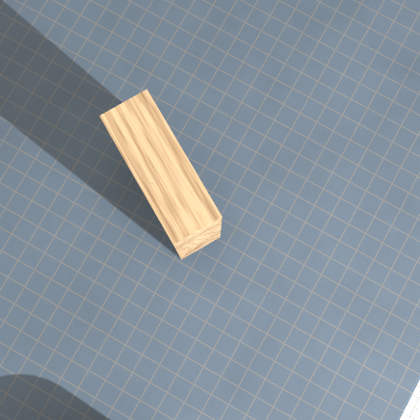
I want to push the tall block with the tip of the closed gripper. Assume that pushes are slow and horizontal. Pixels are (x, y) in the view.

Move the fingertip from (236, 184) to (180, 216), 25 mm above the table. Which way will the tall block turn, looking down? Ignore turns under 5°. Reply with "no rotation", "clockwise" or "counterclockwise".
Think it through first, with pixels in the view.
In the view, it goes mostly left.
The center of mass is at (165, 182). Projected to the push's height, it's at (168, 189).
The push's line passes below the center of mass.
Pushing left, below the center of mass, turns it clockwise.
Answer: clockwise
